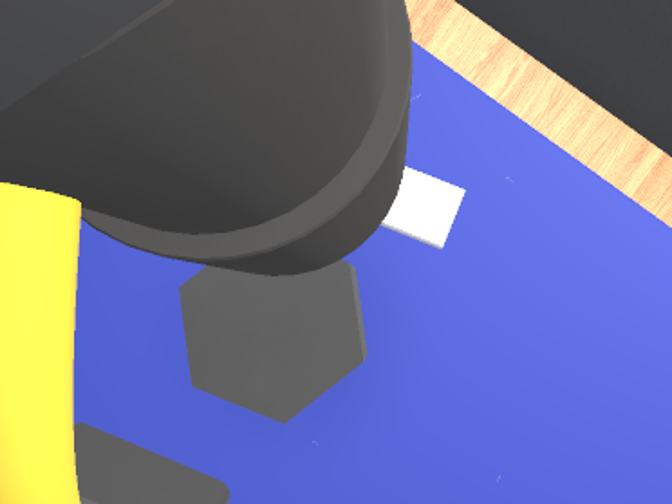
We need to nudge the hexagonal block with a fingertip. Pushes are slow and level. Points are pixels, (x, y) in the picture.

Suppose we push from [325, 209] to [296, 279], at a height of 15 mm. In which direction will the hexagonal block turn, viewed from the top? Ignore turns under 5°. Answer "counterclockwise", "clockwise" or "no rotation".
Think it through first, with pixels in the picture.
In the picture, it goes mostly down.
The center of mass is at [279, 323].
The push's line passes through the center of mass.
Pushing down, through the center of mass, slides it with almost no turn.
Answer: no rotation
